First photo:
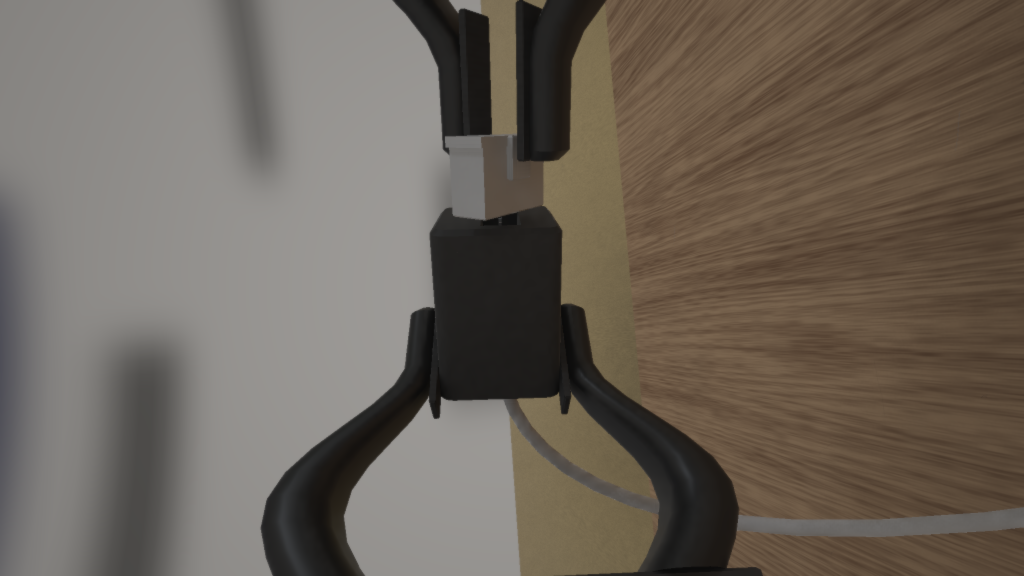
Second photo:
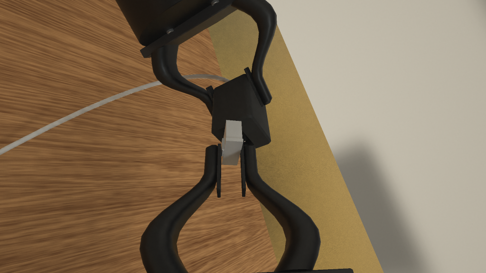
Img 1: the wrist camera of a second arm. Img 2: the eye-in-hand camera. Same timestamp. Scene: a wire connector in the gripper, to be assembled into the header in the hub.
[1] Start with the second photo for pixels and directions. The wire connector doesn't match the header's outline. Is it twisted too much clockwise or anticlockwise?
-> clockwise

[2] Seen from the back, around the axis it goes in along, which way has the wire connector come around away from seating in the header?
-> Clockwise

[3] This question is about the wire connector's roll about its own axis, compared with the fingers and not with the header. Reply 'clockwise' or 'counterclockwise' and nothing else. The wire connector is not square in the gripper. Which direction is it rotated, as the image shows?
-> clockwise

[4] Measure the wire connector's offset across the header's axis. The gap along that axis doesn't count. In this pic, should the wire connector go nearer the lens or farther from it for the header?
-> Farther

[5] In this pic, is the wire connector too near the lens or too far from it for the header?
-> Too near

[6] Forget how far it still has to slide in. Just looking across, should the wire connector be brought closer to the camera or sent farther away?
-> farther away

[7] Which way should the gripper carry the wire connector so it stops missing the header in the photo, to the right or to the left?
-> It should carry it to the right.

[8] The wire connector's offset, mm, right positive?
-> -5.3 mm

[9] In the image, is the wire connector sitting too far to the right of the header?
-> No
